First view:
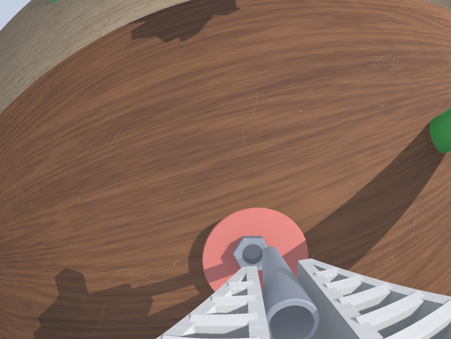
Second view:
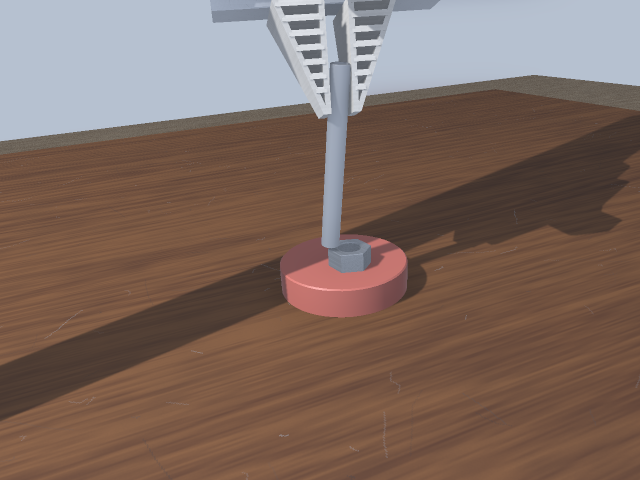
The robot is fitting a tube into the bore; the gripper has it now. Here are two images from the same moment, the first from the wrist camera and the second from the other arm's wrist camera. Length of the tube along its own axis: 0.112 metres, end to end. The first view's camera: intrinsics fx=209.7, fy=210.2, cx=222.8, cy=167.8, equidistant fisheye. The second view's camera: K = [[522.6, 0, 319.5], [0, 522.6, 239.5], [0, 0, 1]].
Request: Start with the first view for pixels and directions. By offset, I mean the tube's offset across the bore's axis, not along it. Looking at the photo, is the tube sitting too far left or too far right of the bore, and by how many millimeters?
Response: Too far right, 12.5 mm
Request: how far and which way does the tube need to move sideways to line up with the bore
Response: 12.5 mm left
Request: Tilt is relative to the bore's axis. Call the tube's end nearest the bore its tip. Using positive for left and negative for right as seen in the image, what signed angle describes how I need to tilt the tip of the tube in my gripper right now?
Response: 5.0°
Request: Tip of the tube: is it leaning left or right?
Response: Right.
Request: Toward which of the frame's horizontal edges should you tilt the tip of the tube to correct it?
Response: Toward the top edge
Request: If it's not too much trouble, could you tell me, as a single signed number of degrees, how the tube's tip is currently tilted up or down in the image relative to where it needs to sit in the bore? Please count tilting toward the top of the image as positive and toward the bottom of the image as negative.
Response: -4.7°
